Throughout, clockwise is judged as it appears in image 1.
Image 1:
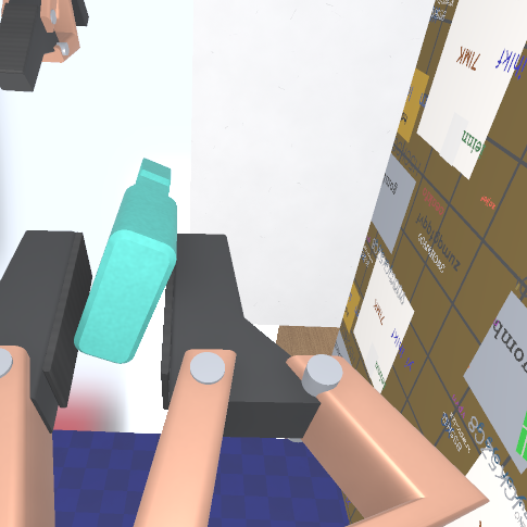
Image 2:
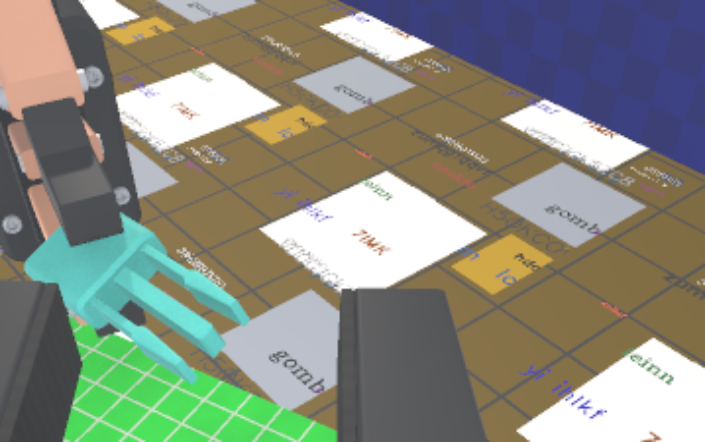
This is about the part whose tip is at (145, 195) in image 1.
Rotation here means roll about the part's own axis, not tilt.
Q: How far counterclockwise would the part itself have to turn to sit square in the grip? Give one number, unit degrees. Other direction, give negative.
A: 21

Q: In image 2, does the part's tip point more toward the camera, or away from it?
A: Toward

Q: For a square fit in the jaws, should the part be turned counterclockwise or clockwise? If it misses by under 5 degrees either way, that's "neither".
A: Counterclockwise
